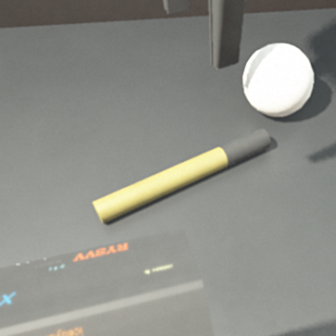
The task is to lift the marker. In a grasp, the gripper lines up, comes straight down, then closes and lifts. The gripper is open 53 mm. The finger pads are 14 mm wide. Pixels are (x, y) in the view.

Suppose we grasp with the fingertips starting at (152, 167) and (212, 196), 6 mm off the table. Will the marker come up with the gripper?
Yes.
